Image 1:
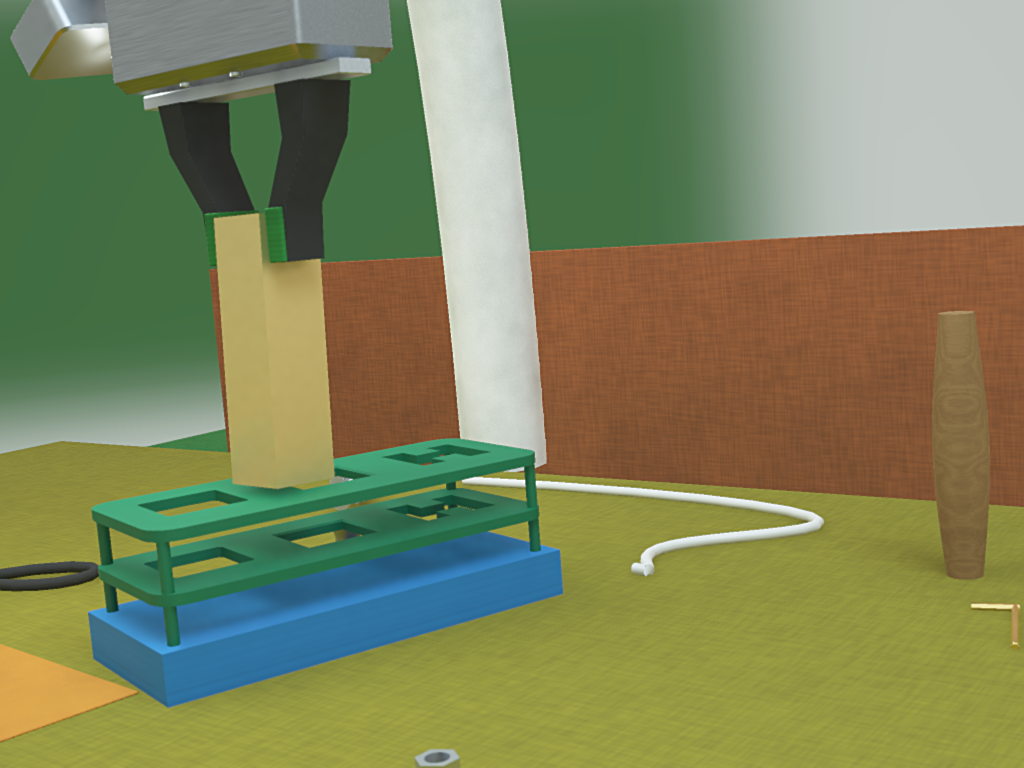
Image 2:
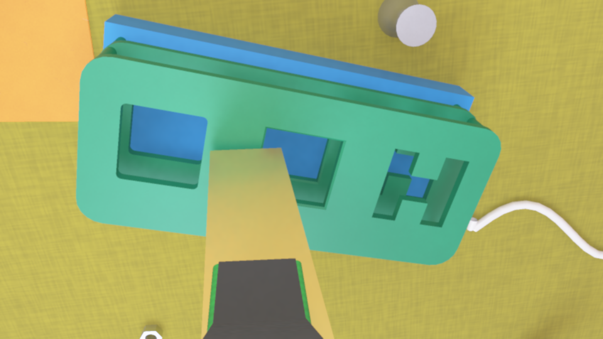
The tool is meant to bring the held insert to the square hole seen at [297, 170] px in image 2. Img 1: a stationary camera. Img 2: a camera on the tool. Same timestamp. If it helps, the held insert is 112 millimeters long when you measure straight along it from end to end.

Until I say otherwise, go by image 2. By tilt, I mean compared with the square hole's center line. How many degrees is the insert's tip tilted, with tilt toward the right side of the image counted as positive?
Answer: -3°
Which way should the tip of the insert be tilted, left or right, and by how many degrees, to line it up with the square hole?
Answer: Right, 3 degrees
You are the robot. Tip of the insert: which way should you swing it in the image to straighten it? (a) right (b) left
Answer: a
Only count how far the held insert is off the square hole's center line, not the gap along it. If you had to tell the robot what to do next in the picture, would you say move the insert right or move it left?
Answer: I'd say move it right.
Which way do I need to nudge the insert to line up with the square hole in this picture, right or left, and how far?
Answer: Right, 23 mm
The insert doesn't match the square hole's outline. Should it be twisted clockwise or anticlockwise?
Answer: clockwise
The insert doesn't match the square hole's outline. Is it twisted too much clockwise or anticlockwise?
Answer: anticlockwise
